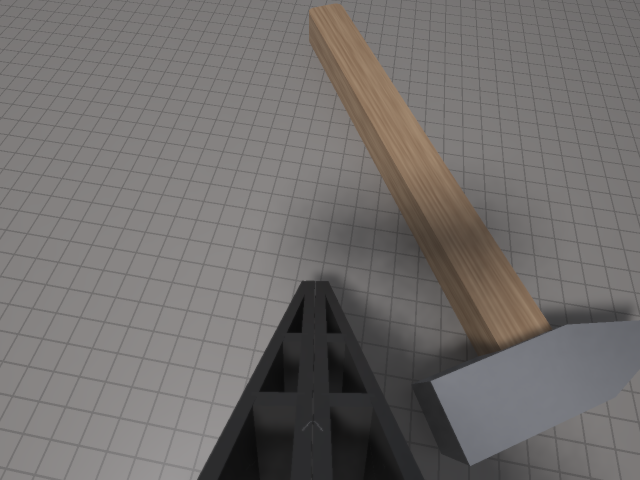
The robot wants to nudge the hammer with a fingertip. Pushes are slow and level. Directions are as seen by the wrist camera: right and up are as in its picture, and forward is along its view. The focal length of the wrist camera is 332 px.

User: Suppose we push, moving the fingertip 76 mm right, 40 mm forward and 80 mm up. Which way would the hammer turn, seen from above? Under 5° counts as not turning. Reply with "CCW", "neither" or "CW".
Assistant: CW

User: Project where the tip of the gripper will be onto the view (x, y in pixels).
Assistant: [485, 105]
